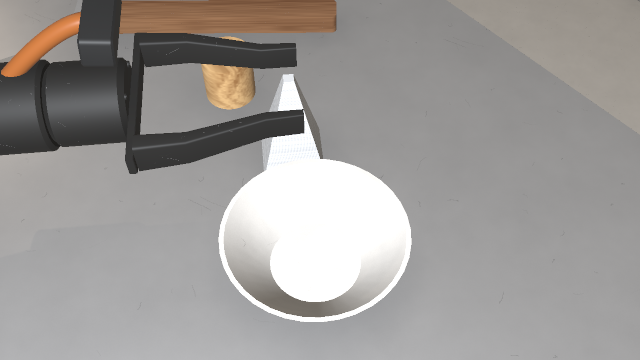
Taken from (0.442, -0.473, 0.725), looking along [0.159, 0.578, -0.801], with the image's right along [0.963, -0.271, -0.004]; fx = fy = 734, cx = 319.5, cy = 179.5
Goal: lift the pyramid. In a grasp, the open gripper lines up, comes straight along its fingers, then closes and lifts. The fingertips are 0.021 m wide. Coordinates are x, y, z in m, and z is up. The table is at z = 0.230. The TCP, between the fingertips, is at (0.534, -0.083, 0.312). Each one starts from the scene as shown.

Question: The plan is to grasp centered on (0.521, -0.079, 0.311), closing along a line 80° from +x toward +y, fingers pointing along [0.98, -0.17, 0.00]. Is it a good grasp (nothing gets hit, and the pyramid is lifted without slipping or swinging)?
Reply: Yes.

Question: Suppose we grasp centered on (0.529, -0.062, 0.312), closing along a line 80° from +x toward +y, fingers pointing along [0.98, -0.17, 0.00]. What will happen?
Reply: It's held firmly, and lifts cleanly.

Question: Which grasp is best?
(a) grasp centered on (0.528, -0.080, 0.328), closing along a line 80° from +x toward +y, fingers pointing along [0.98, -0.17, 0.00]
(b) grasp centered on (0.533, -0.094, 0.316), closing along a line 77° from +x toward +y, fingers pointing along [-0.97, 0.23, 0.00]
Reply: (a)

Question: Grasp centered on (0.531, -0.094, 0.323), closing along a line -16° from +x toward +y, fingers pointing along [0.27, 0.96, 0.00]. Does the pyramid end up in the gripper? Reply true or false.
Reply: false
